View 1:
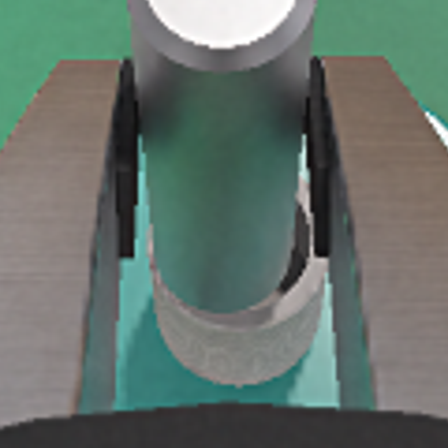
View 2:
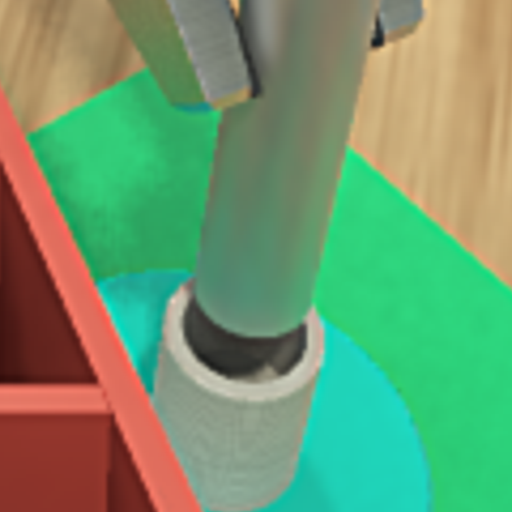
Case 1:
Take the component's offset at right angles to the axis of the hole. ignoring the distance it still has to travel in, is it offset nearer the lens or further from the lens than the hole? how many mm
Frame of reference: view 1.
nearer the lens, 2.0 mm

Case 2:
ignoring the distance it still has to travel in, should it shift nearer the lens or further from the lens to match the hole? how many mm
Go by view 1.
further from the lens, 2.0 mm

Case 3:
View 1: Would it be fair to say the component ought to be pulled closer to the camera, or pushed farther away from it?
pushed

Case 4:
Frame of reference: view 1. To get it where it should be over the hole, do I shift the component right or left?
right

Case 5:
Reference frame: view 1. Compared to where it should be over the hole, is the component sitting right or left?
left

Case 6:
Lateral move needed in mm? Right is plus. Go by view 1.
1.8 mm
